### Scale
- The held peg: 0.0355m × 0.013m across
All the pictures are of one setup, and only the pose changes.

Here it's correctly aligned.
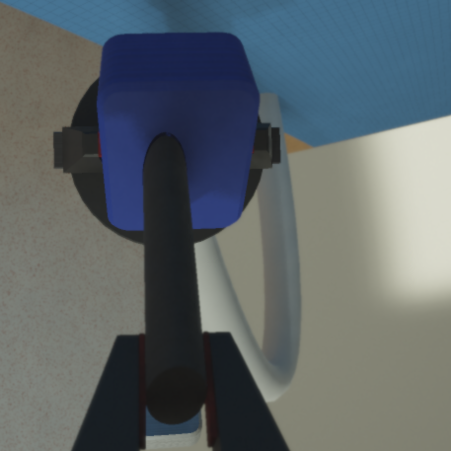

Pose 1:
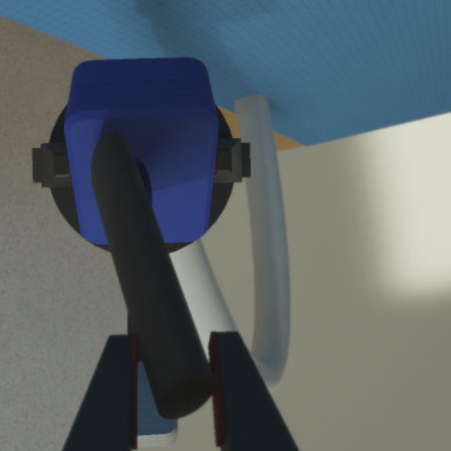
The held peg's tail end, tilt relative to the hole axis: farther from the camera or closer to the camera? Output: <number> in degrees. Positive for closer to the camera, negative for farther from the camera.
-4
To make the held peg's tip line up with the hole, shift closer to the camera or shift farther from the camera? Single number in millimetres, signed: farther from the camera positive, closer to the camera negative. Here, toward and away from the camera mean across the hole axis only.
15
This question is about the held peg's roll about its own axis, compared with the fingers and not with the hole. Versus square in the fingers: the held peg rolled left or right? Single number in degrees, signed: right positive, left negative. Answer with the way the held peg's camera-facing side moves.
1
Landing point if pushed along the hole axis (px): (113, 162)
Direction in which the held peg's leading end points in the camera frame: [-0.25, -0.70, 0.66]
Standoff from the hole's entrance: 6 mm

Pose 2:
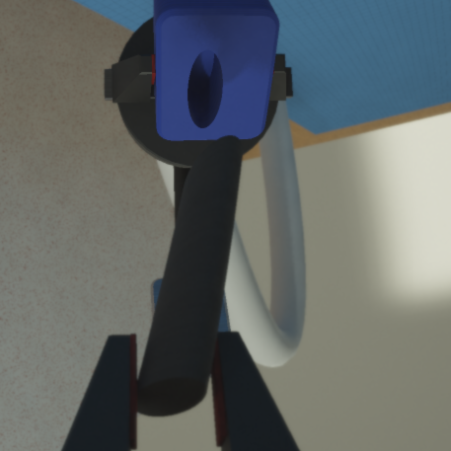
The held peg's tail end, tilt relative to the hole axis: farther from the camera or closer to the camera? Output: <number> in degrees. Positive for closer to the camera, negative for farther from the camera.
-1
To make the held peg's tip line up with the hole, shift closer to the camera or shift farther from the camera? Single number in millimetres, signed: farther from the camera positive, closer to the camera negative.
6
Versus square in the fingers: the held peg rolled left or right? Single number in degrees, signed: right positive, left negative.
16
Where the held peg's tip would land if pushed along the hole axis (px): (195, 78)
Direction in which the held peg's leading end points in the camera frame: [0.24, -0.70, 0.67]
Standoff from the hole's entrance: 51 mm

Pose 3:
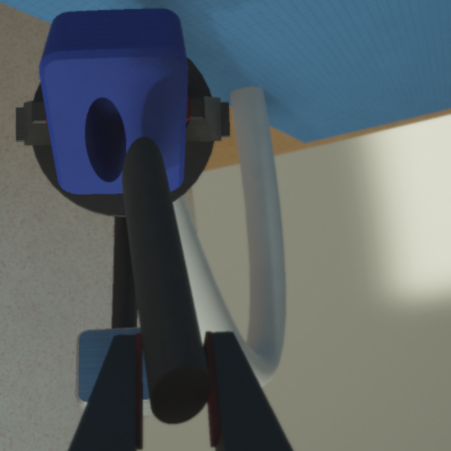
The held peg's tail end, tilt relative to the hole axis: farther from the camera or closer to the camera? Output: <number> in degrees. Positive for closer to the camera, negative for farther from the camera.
0
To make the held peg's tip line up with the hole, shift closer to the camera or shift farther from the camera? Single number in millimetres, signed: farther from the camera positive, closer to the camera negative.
0
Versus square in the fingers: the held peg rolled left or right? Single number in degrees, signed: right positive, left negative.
0
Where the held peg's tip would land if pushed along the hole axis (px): (143, 142)
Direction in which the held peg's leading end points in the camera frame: [-0.10, -0.66, 0.74]
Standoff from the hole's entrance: 18 mm

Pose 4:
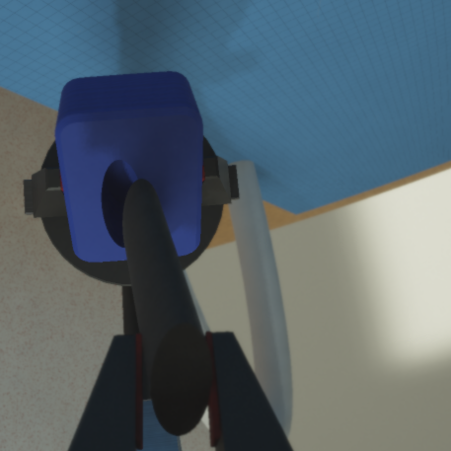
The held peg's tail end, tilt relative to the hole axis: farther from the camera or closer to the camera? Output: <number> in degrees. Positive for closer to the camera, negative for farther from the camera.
10
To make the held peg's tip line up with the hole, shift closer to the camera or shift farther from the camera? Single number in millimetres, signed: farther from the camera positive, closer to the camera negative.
-5
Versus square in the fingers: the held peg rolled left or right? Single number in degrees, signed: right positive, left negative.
-1
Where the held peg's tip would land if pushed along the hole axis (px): (142, 217)
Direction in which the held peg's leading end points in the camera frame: [-0.10, -0.37, 0.93]
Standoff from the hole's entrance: 6 mm

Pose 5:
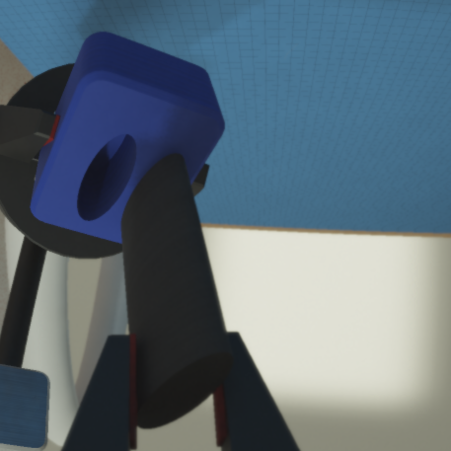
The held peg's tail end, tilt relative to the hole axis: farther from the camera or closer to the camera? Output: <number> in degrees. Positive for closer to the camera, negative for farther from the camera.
2
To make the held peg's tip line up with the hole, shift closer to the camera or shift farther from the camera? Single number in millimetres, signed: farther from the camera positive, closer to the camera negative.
-6
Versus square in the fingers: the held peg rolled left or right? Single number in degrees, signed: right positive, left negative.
27
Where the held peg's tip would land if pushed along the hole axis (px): (151, 193)
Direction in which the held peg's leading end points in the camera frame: [-0.06, -0.57, 0.82]
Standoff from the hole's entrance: 2 mm

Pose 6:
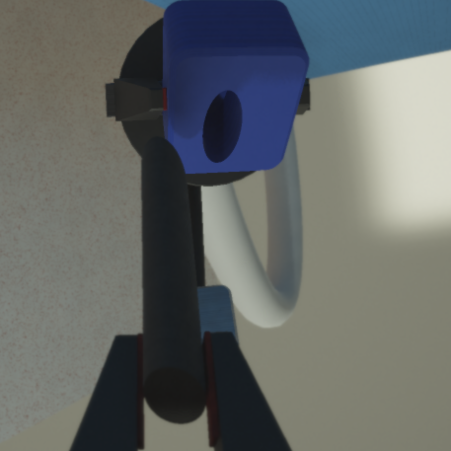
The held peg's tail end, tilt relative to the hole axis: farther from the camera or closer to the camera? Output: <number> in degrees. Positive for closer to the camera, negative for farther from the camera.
8
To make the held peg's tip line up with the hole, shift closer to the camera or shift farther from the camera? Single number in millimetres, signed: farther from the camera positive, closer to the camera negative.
8
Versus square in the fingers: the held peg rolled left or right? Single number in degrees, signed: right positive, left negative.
-8
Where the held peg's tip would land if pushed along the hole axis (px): (159, 120)
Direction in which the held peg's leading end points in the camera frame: [0.01, -0.67, 0.74]
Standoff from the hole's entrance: 25 mm

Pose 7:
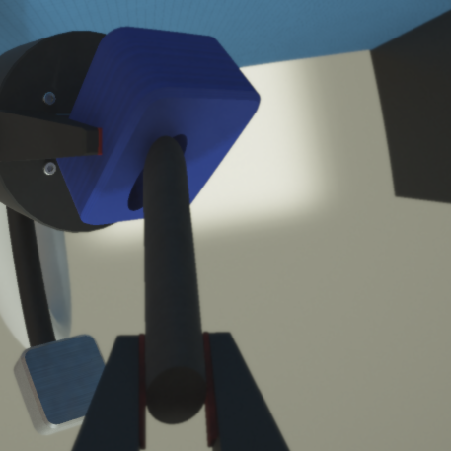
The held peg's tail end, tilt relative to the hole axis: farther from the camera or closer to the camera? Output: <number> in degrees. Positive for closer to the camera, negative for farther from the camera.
19
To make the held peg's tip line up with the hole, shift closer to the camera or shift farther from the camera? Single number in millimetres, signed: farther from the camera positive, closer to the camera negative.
2
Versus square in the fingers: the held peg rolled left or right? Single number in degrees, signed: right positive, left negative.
0
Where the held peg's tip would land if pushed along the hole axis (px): (158, 170)
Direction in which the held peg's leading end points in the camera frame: [0.01, -0.67, 0.74]
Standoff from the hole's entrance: 4 mm
